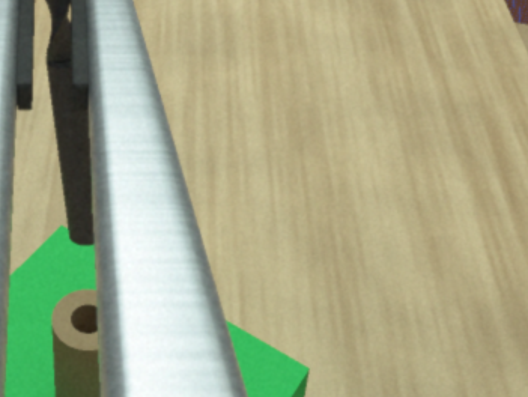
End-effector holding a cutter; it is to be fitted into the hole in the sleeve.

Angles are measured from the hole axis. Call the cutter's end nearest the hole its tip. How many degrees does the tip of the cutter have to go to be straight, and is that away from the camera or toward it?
12°, away from the camera

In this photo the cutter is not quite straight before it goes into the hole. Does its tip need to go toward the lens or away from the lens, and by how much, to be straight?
Away from the lens, 12°

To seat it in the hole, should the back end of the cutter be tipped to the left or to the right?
right

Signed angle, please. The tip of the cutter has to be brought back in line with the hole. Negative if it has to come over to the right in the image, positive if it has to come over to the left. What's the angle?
5°
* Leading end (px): (86, 237)
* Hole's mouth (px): (88, 318)
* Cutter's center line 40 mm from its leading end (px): (64, 56)
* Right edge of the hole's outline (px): (105, 318)
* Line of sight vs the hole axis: 38 deg
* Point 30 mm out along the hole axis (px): (86, 219)

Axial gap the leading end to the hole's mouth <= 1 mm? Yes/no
No
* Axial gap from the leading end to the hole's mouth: 26 mm
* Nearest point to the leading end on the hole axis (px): (86, 234)
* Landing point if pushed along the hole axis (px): (88, 321)
